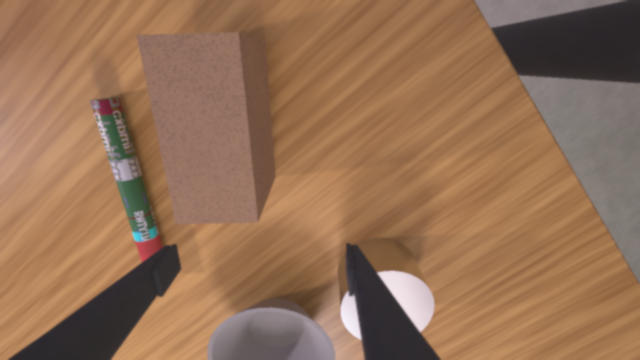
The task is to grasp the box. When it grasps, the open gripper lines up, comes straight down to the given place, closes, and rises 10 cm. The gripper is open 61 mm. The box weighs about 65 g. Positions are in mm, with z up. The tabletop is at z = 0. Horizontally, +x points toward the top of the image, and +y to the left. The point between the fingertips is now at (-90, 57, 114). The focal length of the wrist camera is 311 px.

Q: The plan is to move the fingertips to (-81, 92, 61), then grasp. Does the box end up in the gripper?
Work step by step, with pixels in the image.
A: Open fingertips: (153, 182) and (271, 182)
Their height above the table: 61 mm
Way in: clear.
The fingers overlap it by 7 mm from their tips.
Width at the pads: 41 mm
Once gripped, the pads press on it head-on.
Weight: about 65 g
Center of mass: (224, 124), 25 mm horizontally from the middle of where it's gripped
The pads can hold that.
Answer: Yes
